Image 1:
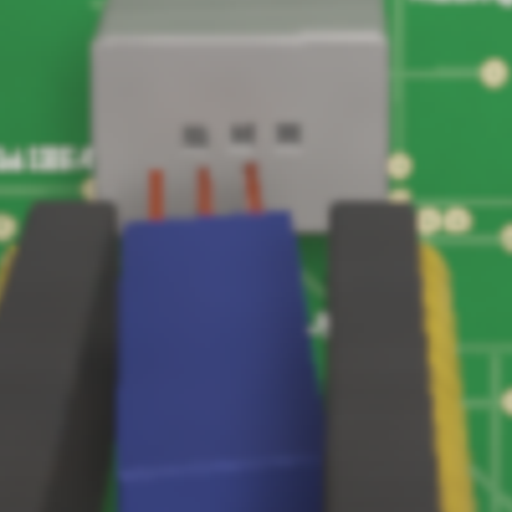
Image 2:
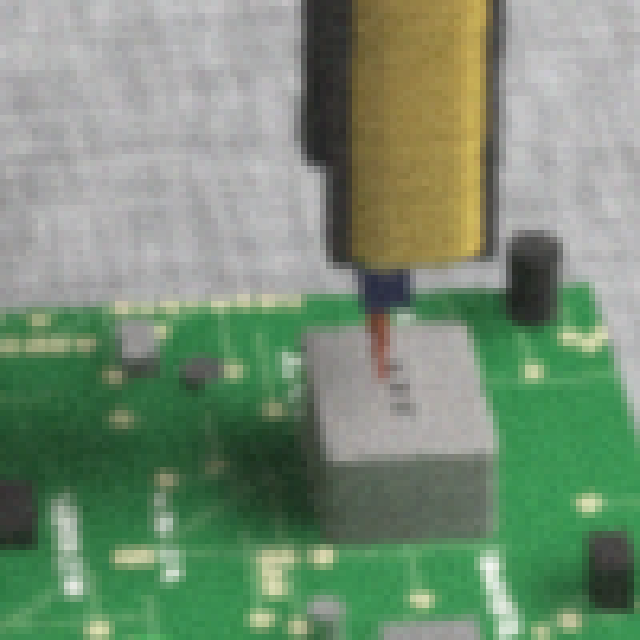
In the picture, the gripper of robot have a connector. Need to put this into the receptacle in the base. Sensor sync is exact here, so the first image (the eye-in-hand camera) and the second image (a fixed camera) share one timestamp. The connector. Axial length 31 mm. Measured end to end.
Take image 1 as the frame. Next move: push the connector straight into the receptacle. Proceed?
Not yet. Tilt the connector's tail end 6° left, pivoting on its tip. Move the connector 2.6 mm right and 1.8 mm towards the camera. Then guide it straight in.

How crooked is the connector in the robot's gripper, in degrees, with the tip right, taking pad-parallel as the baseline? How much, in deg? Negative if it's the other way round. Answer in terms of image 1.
-7
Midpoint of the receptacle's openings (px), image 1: (241, 137)
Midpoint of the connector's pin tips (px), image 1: (203, 172)
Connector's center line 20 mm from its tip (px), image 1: (215, 360)
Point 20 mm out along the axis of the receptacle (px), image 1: (228, 315)
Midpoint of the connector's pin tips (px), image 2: (376, 353)
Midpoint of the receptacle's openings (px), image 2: (396, 386)
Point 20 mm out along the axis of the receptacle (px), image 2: (400, 193)
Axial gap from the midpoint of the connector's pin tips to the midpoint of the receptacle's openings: 2.0 mm
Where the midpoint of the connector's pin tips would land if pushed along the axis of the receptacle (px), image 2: (376, 371)
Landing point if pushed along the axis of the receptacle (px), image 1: (204, 157)

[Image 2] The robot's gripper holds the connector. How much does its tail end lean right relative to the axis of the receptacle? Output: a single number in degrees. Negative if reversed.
1
